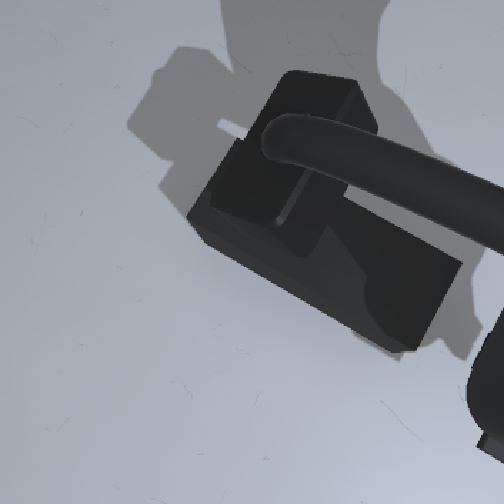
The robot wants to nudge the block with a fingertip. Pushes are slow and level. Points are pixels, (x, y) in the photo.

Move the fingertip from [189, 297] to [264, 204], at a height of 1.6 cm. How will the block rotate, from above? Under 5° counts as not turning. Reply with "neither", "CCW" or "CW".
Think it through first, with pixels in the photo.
In the photo, it goes mostly up.
The center of mass is at [319, 252]. Projected to the push's height, it's at [317, 256].
The push's line passes left of the center of mass.
Pushing up, left of the center of mass, turns it clockwise.
Answer: CW
